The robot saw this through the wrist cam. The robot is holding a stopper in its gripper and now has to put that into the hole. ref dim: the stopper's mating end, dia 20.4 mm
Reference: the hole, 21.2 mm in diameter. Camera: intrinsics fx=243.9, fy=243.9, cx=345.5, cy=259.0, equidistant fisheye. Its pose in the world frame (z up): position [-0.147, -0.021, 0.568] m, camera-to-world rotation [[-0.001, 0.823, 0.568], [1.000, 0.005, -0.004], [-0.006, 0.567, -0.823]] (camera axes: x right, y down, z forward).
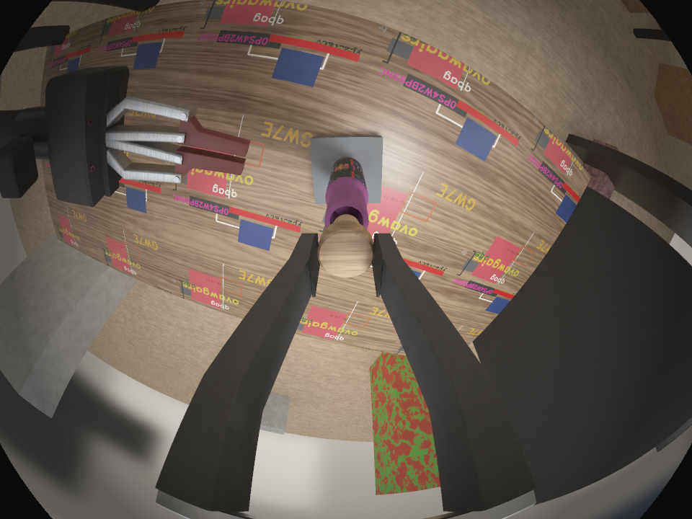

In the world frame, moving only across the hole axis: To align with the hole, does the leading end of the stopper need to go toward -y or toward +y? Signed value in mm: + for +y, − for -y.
0.2
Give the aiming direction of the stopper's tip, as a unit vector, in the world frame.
[0.00, 0.00, -1.00]
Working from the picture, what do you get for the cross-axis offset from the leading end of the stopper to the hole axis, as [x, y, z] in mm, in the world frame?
[-0.2, 0.2, 0.0]
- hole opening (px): [346, 221]
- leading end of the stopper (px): [346, 226]
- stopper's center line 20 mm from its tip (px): [346, 243]
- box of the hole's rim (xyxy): [329, 206, 363, 236]
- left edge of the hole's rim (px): [329, 221]
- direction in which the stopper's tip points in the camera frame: [0.01, -0.57, 0.82]
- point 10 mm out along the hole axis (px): [346, 229]
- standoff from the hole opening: 6.1 mm
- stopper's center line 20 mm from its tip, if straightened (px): [346, 243]
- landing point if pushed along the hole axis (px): [346, 222]
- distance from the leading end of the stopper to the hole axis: 0.3 mm
